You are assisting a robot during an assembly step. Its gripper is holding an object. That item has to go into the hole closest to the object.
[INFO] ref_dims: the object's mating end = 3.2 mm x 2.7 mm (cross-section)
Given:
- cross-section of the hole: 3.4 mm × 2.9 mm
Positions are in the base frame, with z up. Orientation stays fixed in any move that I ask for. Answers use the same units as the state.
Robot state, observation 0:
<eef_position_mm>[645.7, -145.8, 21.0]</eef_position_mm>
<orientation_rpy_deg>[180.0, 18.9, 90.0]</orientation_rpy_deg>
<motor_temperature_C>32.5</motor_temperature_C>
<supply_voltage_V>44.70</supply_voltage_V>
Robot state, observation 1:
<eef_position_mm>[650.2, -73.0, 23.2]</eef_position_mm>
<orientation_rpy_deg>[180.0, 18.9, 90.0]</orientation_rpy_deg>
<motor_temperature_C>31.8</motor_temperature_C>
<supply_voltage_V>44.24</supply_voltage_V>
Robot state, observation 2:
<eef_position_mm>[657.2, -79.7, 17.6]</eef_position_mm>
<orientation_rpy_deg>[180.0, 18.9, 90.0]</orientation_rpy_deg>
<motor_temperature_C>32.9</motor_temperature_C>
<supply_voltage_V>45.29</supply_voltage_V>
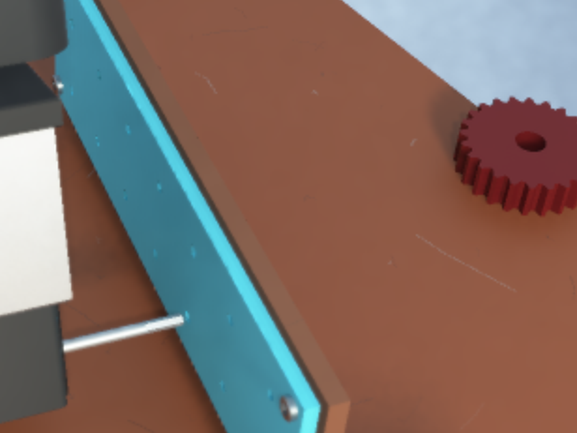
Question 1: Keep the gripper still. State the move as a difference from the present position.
[0.0, 0.0, 0.0]
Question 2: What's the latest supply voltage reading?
45.29 V
